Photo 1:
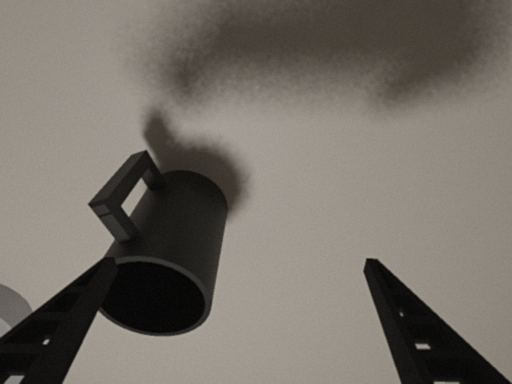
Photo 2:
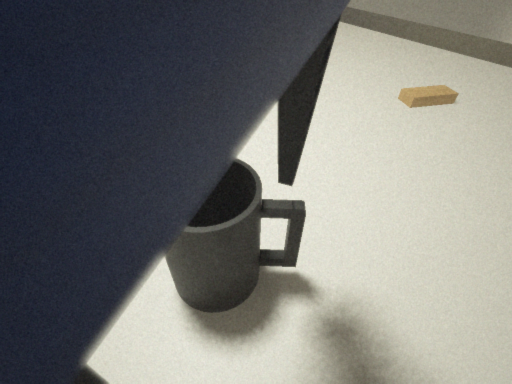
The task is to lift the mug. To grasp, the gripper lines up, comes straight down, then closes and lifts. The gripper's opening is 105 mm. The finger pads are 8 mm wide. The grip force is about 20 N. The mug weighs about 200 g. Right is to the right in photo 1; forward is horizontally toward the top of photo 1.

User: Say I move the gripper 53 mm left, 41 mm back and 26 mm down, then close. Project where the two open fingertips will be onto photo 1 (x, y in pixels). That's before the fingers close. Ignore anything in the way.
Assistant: (61, 280) and (243, 281)

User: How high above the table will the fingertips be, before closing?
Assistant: 87 mm

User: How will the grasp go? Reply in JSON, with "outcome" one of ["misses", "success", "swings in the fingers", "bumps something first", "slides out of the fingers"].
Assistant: {"outcome": "success"}
